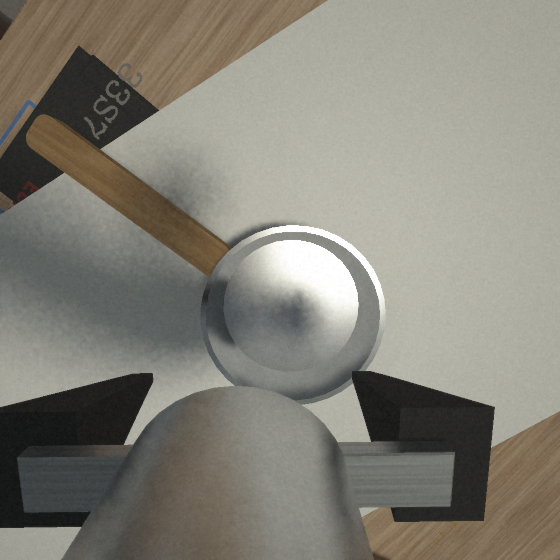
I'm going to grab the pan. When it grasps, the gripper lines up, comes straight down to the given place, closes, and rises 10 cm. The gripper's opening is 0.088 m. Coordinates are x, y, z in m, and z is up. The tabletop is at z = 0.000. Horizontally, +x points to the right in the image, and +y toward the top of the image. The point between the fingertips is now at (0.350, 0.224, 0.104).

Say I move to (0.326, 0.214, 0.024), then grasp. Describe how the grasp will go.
It swings in the fingers, since they grip too far from its center of mass.

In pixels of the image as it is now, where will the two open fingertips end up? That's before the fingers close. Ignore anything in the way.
(157, 340) and (290, 339)

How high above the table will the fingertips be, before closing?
0.024 m
